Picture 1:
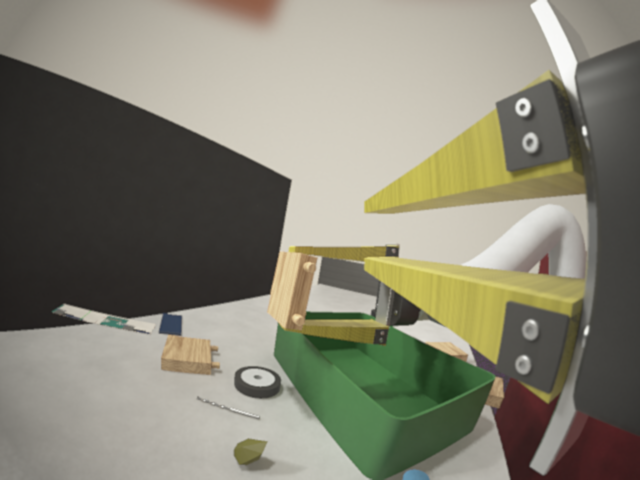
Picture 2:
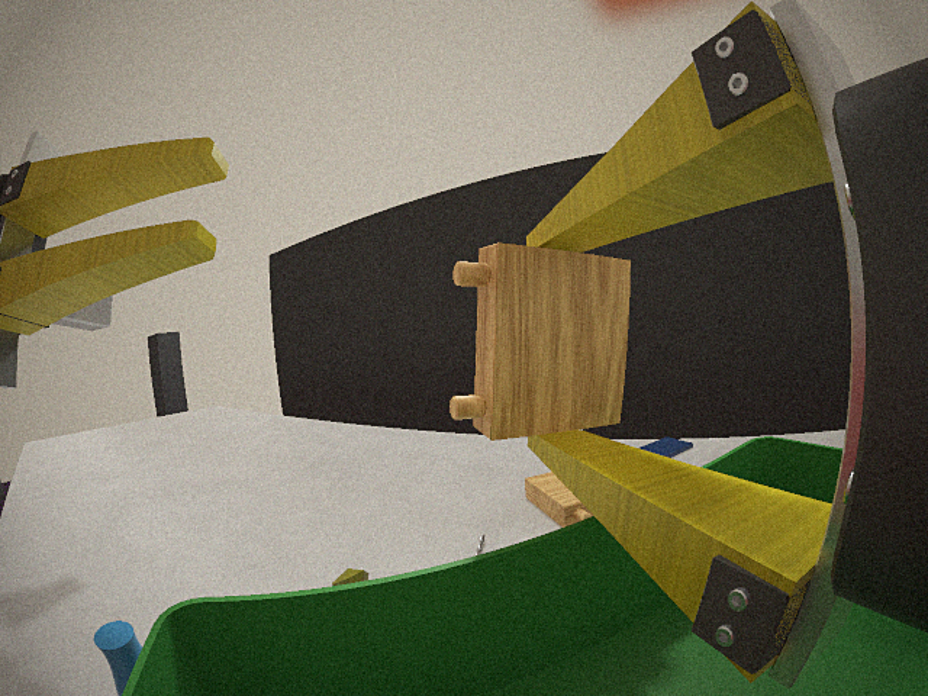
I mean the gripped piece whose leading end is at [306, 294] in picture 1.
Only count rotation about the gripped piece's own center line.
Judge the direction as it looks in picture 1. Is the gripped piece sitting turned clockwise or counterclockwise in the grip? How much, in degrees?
6° clockwise
